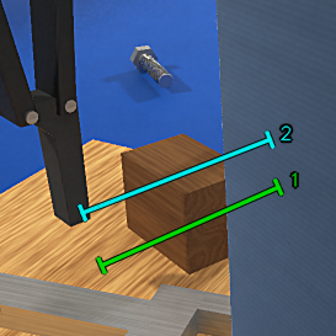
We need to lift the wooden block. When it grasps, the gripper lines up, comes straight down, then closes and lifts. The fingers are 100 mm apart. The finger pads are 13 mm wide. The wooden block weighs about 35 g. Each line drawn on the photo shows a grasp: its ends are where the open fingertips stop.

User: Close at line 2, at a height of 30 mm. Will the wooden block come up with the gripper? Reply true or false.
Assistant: true
